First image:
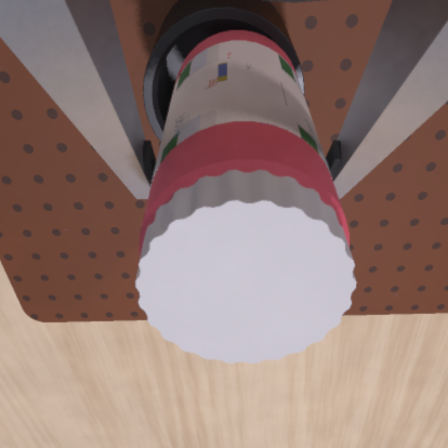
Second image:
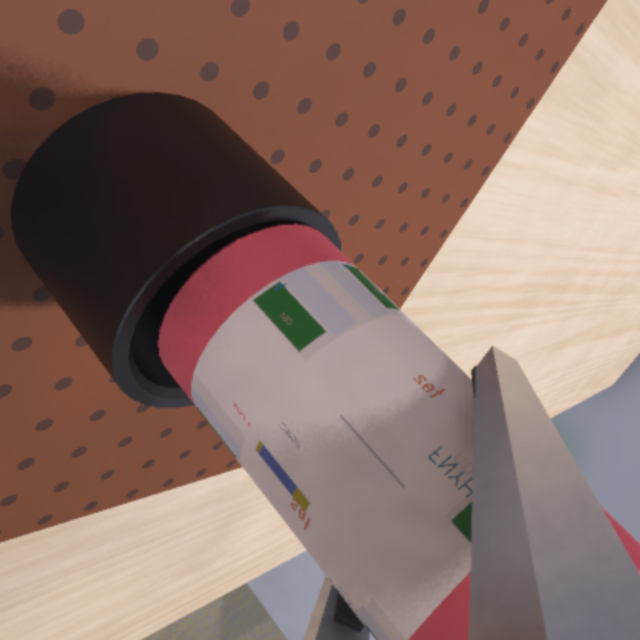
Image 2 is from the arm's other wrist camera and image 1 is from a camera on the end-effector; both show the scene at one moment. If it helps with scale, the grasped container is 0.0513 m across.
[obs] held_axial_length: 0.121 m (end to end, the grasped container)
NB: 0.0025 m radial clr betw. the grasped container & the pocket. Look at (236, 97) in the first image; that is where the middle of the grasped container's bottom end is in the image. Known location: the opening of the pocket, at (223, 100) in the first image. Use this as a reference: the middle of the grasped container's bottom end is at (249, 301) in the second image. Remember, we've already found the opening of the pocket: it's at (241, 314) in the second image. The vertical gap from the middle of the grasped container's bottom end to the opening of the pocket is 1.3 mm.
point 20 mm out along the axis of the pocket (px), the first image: (223, 119)
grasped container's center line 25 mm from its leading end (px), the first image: (237, 122)
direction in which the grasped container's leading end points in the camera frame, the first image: [0.01, -0.68, 0.74]
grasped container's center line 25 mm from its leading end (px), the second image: (307, 366)
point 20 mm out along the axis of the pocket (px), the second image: (286, 364)
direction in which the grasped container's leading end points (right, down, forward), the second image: [-0.67, -0.64, 0.38]
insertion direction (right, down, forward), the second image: [-0.68, -0.63, 0.38]
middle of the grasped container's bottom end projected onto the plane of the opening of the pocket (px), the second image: (246, 298)
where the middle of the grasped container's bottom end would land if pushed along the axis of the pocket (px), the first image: (236, 96)

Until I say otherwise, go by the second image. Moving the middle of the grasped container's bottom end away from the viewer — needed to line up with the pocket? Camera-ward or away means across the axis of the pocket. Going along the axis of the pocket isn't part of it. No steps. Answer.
yes

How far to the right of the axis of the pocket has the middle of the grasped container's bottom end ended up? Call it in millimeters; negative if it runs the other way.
3.7

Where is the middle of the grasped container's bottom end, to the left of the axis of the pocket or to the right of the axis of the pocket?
right
